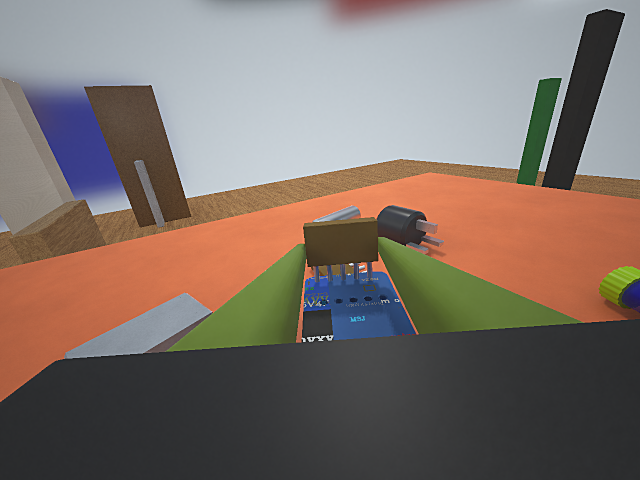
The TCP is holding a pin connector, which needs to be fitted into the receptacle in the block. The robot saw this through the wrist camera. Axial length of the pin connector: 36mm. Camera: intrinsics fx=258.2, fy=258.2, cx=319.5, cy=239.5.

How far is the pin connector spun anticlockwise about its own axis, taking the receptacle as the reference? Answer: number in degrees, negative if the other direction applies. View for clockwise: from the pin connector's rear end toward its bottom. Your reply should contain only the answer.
-1
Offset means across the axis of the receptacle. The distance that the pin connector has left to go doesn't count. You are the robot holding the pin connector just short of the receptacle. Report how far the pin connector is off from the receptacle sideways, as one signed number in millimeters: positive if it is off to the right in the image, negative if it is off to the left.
-5.0 mm
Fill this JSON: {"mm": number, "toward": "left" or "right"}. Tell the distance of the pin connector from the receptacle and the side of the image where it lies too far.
{"mm": 5.0, "toward": "left"}
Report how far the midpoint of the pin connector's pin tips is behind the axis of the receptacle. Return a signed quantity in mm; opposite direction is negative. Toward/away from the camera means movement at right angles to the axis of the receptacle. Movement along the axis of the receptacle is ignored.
18.3
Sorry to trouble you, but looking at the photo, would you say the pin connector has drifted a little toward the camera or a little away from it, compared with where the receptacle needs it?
away
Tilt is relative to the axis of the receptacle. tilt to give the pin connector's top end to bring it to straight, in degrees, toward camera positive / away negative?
+6°
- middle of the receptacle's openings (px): x=353, y=299
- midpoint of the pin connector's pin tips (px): x=343, y=279
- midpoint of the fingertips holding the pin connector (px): x=340, y=245
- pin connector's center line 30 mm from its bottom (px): x=340, y=231
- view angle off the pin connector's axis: 63°
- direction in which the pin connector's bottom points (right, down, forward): [0.09, 0.95, 0.30]
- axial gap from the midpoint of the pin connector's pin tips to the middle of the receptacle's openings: 1.3 mm
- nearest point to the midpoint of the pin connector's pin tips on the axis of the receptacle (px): x=353, y=297
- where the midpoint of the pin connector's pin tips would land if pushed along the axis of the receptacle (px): x=343, y=280
